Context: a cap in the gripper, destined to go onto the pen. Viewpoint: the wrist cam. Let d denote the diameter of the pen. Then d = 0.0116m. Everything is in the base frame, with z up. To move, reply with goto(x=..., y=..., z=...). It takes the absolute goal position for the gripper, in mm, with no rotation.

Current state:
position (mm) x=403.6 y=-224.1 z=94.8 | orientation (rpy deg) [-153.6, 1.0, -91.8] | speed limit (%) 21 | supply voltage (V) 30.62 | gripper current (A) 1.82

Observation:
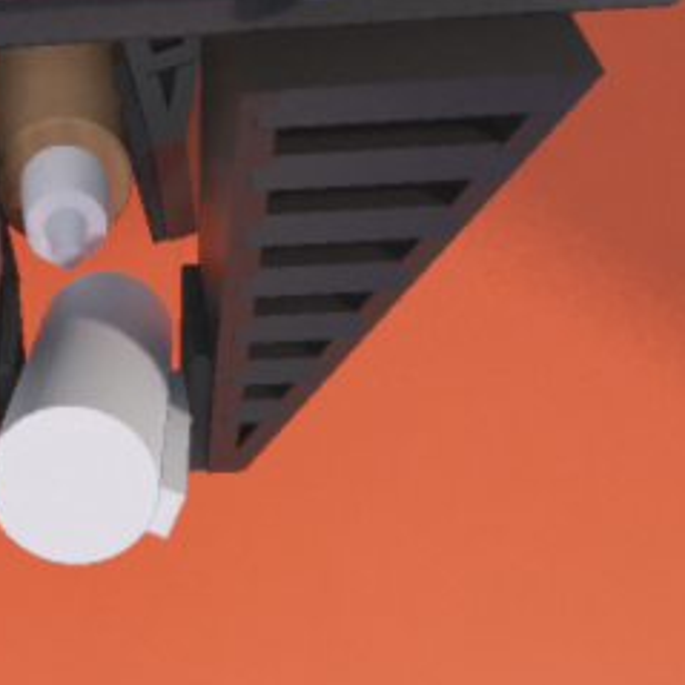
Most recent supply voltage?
30.62 V
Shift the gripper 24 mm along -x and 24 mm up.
goto(x=379.6, y=-224.1, z=118.8)
